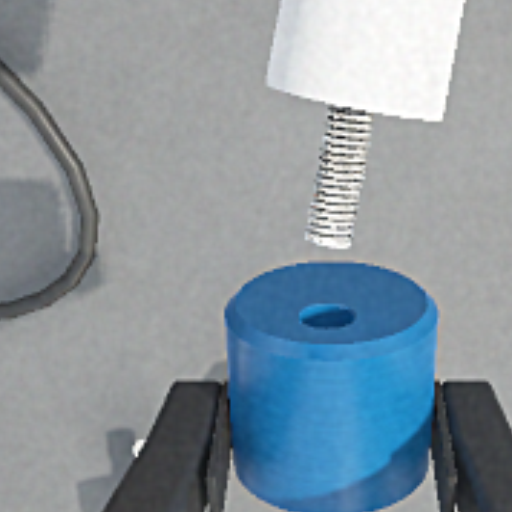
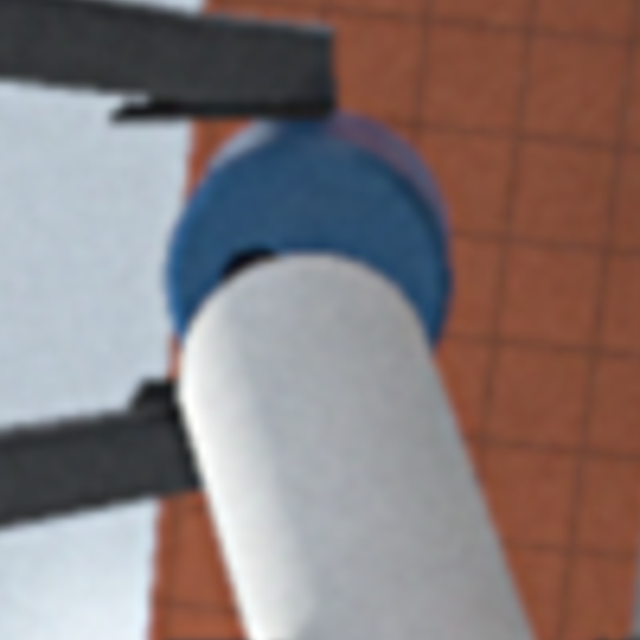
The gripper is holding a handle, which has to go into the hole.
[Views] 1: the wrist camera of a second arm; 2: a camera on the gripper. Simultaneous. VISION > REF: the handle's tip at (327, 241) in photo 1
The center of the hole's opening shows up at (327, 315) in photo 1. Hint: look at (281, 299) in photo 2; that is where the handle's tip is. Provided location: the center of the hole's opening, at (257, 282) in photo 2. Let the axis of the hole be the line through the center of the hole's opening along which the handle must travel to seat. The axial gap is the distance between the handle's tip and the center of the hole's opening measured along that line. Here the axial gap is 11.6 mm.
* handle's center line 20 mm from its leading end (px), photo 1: (351, 116)
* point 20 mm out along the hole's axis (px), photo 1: (327, 199)
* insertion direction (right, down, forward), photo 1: [0.00, 0.86, 0.51]
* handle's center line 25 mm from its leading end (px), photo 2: (308, 383)
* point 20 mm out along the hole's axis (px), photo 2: (246, 314)
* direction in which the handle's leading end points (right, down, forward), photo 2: [-0.17, -0.50, 0.85]
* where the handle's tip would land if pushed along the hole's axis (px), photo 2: (286, 281)
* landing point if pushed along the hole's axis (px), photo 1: (327, 306)
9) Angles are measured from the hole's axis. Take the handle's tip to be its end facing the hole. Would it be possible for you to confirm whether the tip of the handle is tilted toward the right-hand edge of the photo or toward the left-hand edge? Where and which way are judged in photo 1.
It is tilted toward the left-hand edge.
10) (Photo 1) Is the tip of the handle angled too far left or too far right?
Too far left
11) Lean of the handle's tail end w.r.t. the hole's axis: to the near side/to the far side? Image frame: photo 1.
far side
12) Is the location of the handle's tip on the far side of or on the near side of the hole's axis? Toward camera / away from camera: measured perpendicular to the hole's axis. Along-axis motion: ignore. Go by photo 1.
far side
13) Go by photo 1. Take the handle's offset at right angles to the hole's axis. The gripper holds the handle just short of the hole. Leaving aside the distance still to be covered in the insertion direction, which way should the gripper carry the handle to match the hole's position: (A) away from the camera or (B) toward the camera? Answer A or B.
B
